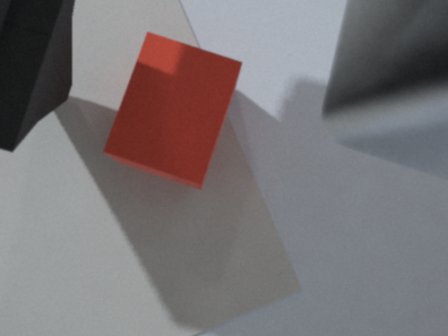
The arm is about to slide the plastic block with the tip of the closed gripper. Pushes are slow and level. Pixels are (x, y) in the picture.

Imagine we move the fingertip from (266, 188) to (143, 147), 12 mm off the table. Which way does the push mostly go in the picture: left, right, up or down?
left

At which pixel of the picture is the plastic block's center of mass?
(176, 116)

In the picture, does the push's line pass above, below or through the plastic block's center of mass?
Below it

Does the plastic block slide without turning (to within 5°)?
No
